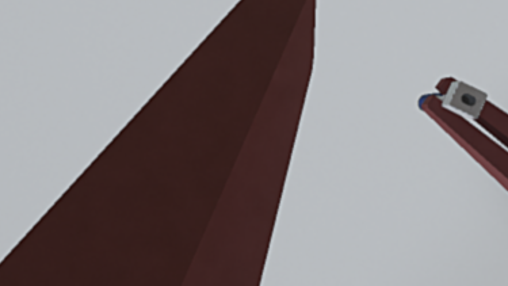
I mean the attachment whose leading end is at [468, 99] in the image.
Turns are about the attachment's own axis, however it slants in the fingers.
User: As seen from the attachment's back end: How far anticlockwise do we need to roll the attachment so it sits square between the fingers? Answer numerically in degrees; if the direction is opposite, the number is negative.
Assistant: 12
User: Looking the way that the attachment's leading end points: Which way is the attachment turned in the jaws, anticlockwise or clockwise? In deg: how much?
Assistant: clockwise, 12°
